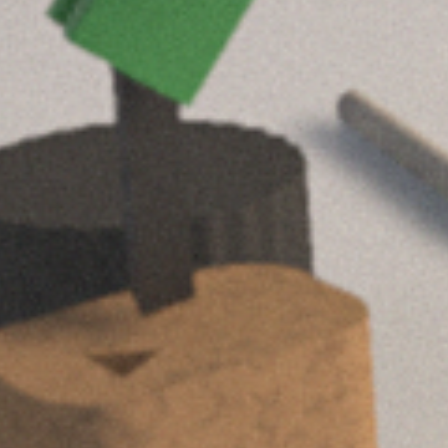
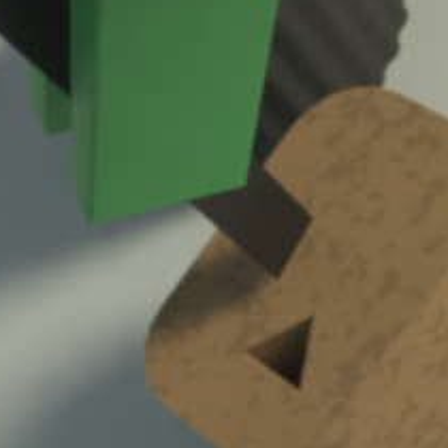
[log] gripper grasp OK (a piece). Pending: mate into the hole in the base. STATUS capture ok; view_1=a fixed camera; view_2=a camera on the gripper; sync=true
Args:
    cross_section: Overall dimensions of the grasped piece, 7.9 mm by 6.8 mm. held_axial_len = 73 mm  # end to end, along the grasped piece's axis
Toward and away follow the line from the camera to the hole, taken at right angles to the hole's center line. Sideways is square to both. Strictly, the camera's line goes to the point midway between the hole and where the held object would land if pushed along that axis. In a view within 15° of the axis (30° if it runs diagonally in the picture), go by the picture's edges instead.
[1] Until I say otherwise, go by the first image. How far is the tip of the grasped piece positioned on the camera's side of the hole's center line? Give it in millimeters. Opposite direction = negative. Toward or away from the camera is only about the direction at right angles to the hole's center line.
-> -11
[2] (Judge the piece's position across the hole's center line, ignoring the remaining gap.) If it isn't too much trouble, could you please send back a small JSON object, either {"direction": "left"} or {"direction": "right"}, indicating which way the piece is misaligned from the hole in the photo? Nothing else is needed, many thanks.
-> {"direction": "right"}
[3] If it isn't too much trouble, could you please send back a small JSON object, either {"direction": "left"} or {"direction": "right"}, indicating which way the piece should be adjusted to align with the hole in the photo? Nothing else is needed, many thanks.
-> {"direction": "left"}
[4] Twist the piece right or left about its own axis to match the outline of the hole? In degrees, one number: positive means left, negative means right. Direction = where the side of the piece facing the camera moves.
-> -22
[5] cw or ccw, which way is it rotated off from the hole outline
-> cw
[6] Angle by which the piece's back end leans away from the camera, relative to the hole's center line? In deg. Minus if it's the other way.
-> 0
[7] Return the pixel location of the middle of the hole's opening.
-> (122, 359)
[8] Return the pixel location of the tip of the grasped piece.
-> (156, 303)
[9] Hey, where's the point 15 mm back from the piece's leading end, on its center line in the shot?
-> (145, 175)
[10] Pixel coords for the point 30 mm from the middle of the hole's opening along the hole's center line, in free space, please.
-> (99, 90)
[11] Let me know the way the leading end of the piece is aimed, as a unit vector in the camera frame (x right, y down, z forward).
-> [0.09, 0.97, 0.22]
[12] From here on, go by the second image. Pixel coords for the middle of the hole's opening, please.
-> (284, 352)
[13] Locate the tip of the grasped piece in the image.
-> (280, 243)
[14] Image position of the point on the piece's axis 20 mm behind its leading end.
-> (195, 164)
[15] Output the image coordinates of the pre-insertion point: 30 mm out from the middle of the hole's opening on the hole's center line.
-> (147, 243)
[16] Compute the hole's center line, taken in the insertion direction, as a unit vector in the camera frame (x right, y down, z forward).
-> [0.55, 0.27, 0.79]
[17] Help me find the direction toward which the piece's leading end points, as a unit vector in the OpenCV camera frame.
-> [0.55, 0.27, 0.79]
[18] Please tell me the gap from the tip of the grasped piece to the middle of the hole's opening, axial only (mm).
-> 2
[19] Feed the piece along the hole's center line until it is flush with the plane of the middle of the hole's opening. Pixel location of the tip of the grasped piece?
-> (286, 249)
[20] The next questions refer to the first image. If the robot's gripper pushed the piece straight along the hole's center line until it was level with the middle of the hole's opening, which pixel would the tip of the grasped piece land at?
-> (157, 318)
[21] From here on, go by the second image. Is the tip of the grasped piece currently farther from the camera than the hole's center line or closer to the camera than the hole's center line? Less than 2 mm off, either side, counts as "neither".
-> Farther
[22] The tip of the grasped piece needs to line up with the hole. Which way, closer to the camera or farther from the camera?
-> Closer
